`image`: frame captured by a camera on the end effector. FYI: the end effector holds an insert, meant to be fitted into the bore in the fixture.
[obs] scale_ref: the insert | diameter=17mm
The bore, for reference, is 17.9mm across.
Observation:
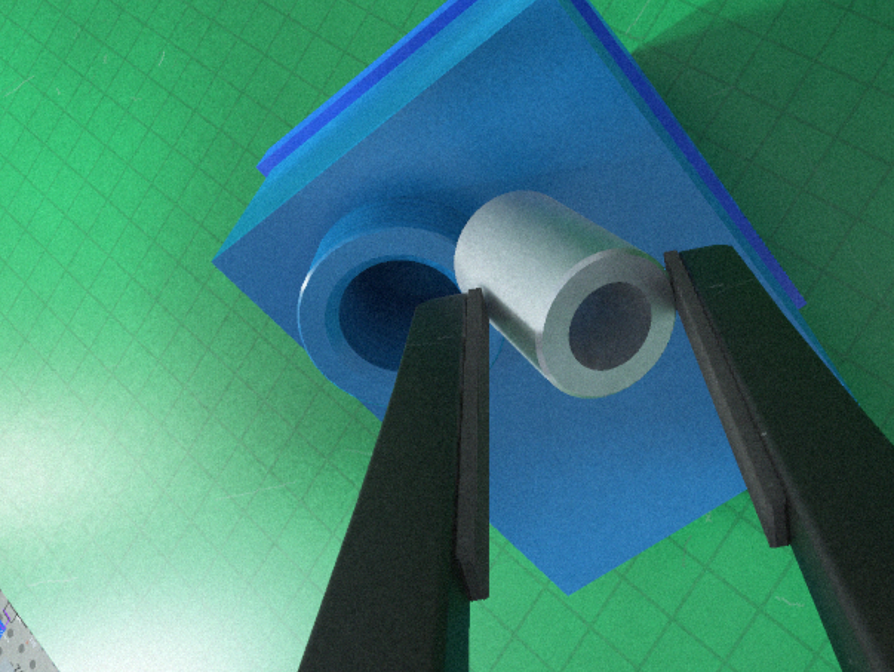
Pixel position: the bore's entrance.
(402, 323)
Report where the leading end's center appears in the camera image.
(517, 255)
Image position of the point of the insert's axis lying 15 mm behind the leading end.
(571, 297)
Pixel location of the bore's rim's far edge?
(400, 378)
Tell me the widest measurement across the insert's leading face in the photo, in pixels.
133
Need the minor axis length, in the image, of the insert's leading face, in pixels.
113
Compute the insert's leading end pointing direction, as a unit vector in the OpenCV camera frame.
[-0.43, -0.32, 0.85]
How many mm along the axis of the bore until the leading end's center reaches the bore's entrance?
4.8 mm
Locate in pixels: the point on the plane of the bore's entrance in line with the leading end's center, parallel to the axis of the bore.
(516, 239)
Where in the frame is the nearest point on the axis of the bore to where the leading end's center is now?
(399, 342)
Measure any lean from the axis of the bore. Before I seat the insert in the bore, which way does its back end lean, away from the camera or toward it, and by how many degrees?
Toward the camera, by 7.4 degrees.
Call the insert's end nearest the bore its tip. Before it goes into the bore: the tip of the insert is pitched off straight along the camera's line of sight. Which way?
Away from the lens
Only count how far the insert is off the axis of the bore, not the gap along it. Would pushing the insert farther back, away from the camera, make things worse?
No
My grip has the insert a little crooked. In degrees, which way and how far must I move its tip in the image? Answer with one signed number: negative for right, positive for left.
-22.3°
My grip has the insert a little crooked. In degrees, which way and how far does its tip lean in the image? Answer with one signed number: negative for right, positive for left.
22.3°
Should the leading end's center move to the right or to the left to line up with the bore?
Left
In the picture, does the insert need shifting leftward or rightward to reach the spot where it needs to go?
It needs shifting leftward.
